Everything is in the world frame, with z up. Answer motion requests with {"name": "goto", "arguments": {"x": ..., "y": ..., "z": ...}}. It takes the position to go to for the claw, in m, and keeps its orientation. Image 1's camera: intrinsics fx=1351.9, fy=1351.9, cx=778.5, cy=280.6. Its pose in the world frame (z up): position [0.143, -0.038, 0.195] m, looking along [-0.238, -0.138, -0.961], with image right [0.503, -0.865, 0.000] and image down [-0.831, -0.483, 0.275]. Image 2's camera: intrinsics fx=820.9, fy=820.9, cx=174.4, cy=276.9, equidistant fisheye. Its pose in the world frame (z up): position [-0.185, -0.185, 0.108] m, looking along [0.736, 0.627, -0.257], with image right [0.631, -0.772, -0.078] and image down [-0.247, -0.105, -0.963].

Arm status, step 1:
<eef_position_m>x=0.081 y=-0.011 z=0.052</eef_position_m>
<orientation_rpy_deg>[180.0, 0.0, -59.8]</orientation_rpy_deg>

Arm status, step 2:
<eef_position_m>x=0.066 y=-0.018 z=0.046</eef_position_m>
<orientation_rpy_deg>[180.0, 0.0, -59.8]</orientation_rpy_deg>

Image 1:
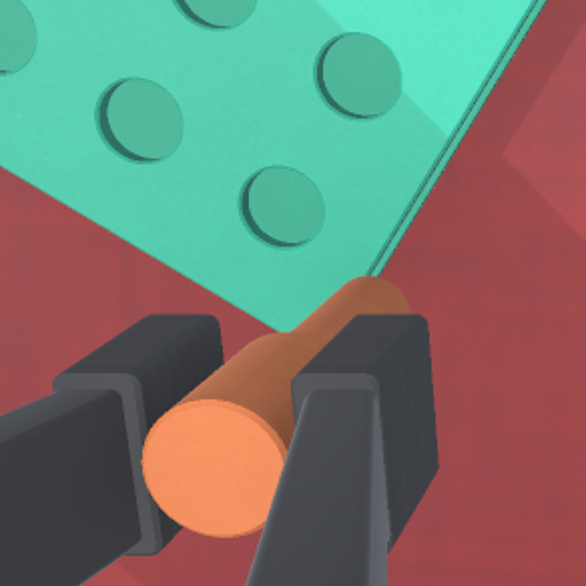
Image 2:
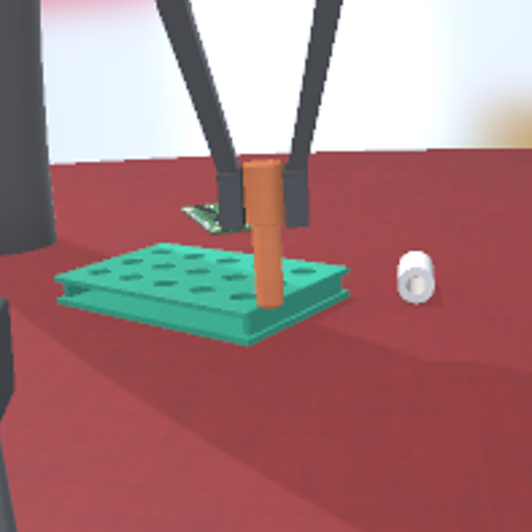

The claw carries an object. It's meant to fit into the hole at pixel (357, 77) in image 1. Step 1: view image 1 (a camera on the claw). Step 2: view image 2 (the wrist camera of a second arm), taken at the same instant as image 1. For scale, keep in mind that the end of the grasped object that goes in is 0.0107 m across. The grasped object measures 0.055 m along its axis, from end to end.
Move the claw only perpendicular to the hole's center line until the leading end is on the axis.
{"name": "goto", "arguments": {"x": 0.094, "y": -0.002, "z": 0.046}}
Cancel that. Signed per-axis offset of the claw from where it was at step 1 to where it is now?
x=-0.015 y=-0.007 z=-0.006
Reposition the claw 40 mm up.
{"name": "goto", "arguments": {"x": 0.066, "y": -0.018, "z": 0.086}}
